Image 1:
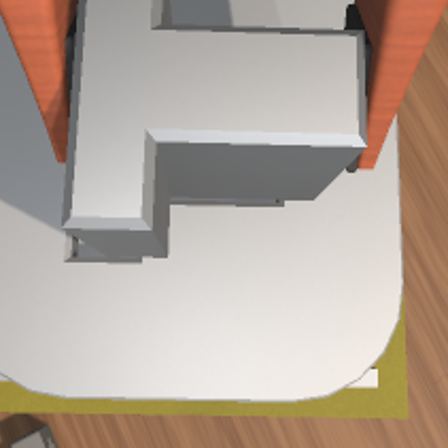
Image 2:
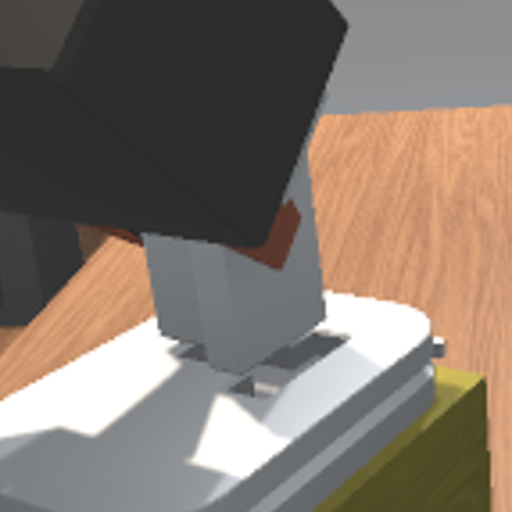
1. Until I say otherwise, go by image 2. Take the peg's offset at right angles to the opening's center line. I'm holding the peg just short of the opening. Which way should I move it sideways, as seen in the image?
Right.
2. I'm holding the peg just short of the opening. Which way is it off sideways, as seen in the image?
Left.
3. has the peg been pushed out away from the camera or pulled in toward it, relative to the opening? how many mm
pushed out away from the camera, 4.8 mm
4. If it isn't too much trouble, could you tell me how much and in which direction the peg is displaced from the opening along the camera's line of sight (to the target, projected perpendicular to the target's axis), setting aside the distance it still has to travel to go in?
4.8 mm away from the camera
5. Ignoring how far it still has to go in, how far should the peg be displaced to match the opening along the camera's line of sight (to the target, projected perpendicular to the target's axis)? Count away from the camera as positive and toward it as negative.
-4.8 mm
